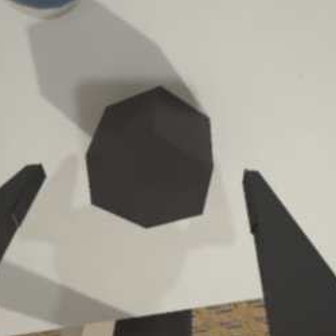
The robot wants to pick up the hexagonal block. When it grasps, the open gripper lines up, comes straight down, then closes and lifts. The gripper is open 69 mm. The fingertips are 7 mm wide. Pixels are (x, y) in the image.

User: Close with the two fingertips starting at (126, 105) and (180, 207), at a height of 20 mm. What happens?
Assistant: It's held firmly, and lifts cleanly.
